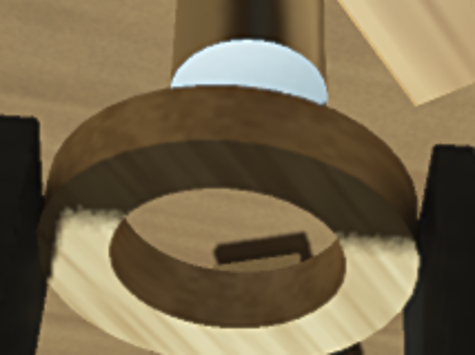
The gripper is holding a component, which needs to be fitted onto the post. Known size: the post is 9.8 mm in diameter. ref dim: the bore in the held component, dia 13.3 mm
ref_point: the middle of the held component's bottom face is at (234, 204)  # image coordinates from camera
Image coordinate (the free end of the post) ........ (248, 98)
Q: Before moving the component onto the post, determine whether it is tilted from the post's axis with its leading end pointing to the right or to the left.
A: right
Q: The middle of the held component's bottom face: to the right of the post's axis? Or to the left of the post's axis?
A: left
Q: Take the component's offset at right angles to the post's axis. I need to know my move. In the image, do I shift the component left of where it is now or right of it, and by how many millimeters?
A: Right of it, 0.7 mm
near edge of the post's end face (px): (250, 40)
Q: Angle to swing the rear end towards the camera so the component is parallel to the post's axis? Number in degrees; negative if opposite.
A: 4
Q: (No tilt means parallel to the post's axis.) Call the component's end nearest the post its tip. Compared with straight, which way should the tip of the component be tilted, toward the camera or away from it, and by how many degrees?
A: Away from the camera, 4°
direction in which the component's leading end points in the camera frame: [0.02, -0.75, 0.66]
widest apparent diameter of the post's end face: 157 px
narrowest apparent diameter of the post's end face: 112 px
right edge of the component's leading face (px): (417, 217)
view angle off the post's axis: 44°
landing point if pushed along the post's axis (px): (237, 98)
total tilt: 6°
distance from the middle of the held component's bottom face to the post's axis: 0.7 mm
